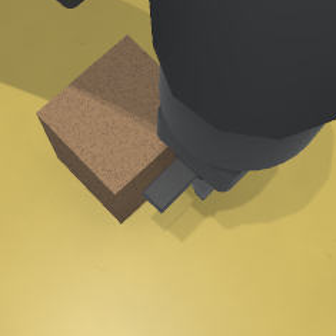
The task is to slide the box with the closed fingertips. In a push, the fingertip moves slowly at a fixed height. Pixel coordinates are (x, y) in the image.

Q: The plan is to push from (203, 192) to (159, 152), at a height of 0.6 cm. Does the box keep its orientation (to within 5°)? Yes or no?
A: No
